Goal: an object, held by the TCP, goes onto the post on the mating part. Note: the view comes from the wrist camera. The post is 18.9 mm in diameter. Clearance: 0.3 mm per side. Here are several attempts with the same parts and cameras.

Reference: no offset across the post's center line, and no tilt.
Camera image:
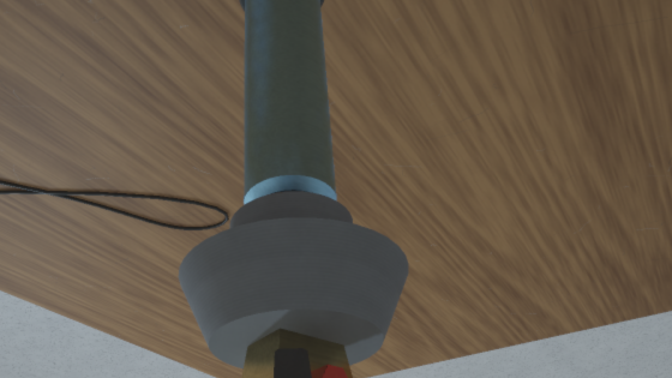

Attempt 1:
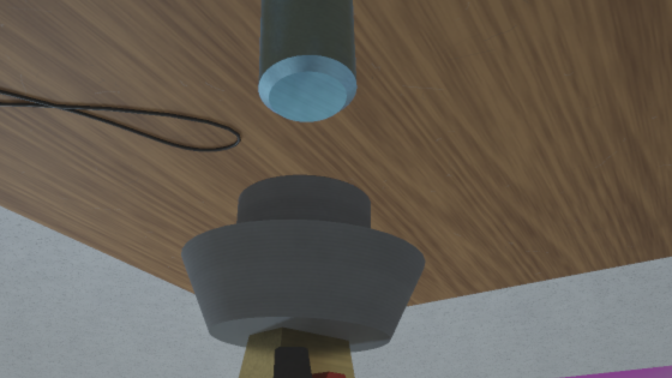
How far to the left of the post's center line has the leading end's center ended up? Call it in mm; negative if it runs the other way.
0.7
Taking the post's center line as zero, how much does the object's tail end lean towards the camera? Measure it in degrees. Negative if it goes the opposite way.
-5
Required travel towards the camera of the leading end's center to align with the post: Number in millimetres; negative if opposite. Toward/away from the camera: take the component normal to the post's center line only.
4.9
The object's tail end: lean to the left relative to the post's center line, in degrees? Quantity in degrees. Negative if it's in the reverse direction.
2

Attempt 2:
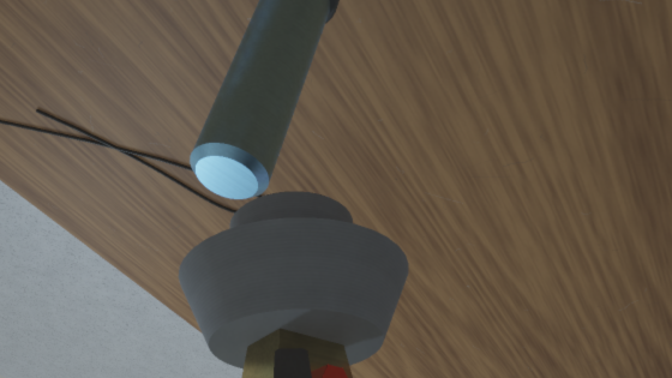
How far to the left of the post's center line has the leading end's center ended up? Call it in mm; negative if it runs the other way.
-16.3
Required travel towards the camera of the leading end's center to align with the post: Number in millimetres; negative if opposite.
-12.8
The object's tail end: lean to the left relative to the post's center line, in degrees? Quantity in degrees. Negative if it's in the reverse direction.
-17

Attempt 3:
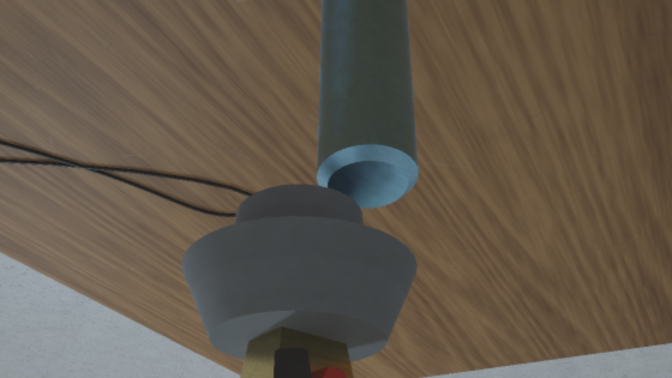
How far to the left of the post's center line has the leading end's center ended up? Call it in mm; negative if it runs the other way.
12.9
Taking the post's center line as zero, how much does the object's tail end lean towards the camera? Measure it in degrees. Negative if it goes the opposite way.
-4
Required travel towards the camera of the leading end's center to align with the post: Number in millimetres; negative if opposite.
5.7
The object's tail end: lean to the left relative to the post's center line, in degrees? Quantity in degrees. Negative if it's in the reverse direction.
-1
